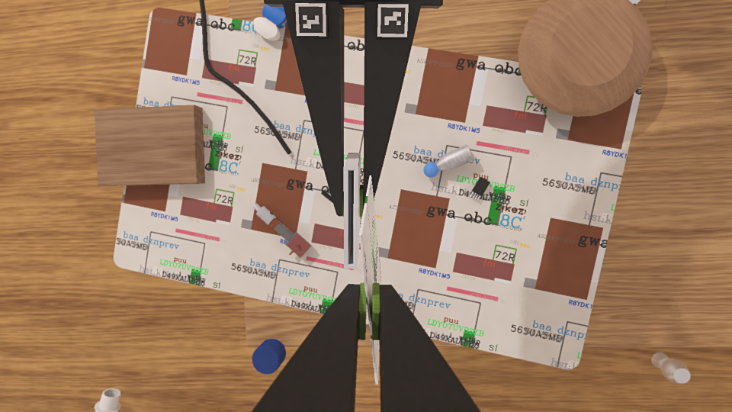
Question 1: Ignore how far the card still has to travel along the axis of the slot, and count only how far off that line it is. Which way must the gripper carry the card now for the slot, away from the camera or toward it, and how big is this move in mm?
Away from the camera, 4 mm.
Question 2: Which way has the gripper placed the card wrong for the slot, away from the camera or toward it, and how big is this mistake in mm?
Toward the camera, 4 mm.
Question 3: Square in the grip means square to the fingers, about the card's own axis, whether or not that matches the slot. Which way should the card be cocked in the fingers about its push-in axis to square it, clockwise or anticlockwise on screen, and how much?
clockwise, 6°
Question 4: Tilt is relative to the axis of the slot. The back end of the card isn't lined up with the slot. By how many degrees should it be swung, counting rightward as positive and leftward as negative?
+2°
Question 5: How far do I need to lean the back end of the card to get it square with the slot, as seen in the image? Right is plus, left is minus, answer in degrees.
2°
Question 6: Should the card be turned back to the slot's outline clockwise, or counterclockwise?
clockwise
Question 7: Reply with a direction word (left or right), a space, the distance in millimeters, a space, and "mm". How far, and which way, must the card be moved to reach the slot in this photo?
left 14 mm
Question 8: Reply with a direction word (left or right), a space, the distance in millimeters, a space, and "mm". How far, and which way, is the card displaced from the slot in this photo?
right 14 mm
